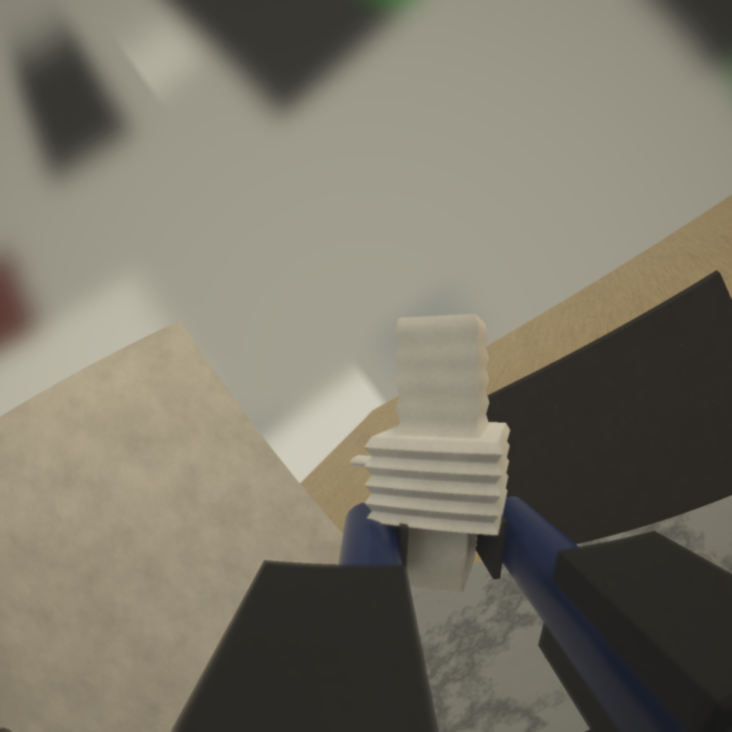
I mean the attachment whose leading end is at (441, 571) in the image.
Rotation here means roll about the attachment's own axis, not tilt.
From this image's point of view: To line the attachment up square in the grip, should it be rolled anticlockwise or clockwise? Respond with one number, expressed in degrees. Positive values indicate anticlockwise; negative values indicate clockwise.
23
